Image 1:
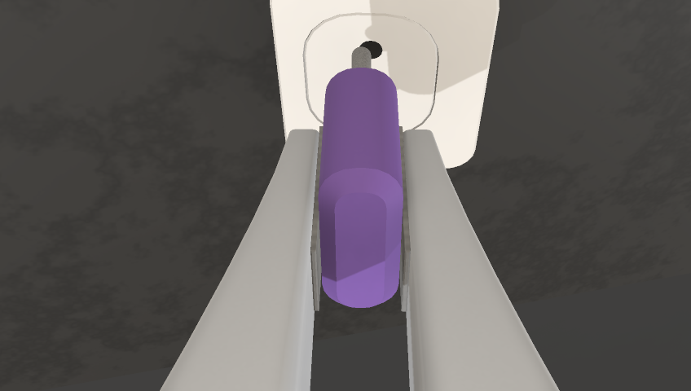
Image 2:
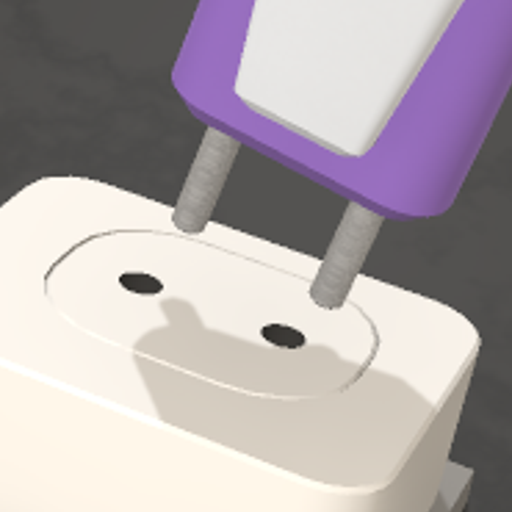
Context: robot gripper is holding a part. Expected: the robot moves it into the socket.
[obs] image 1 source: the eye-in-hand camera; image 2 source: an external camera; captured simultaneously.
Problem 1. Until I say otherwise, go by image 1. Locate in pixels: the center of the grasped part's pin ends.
(361, 89)

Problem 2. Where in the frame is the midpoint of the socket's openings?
(370, 79)

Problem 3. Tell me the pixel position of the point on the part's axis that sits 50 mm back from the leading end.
(360, 236)

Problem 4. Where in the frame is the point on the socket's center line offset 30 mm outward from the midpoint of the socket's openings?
(363, 172)

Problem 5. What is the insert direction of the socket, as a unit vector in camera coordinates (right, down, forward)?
[0.06, -0.78, 0.63]

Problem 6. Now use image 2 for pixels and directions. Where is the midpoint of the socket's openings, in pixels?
(211, 309)

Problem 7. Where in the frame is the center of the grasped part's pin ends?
(255, 262)

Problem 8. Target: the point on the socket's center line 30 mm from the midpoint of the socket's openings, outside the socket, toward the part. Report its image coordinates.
(260, 88)

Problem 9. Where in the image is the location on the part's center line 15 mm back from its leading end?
(298, 163)

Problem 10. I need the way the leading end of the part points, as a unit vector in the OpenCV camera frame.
[-0.27, 0.80, 0.53]

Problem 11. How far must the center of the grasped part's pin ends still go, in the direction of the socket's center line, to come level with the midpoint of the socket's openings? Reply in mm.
7 mm

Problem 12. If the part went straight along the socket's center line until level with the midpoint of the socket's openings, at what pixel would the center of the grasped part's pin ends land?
(243, 313)

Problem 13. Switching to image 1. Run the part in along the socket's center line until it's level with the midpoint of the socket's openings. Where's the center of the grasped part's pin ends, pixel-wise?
(362, 68)

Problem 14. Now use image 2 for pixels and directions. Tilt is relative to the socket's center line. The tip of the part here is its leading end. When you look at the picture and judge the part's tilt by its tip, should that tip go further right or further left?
The tip should go further right.

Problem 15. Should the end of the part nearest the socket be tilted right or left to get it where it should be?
right

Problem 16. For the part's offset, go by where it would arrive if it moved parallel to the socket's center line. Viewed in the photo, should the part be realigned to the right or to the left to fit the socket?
Left

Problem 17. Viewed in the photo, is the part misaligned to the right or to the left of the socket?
Right

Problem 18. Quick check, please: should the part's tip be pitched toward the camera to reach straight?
Yes

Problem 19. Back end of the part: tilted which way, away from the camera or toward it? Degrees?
Toward the camera, 6°
